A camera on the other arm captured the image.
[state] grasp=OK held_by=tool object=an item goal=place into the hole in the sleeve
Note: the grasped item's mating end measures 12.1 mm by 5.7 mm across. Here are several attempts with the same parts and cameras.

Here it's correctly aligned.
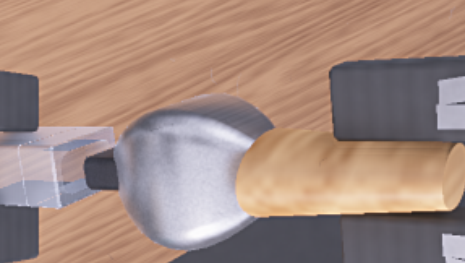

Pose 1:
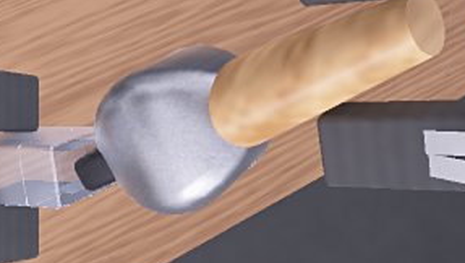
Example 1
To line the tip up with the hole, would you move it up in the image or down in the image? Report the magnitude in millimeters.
0 mm
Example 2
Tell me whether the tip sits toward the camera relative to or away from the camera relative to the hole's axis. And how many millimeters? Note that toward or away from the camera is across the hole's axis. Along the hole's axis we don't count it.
4 mm toward
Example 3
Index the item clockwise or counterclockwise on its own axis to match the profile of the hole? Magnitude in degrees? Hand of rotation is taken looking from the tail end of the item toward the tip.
8° clockwise
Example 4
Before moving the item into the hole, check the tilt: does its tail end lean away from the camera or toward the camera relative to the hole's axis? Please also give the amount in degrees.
7° toward
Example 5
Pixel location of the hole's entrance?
(88, 165)
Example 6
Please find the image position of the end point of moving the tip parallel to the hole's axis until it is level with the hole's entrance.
(74, 164)
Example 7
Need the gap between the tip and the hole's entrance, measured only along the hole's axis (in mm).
5
